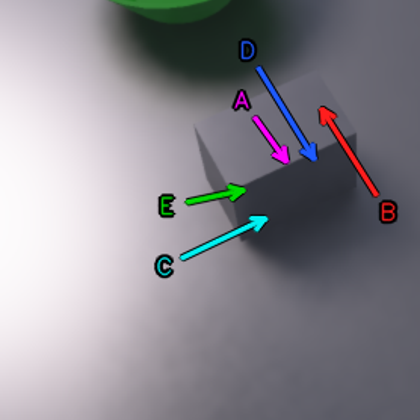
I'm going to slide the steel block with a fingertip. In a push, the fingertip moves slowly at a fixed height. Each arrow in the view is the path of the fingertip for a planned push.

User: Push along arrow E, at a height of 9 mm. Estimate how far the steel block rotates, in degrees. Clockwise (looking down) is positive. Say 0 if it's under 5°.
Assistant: 0
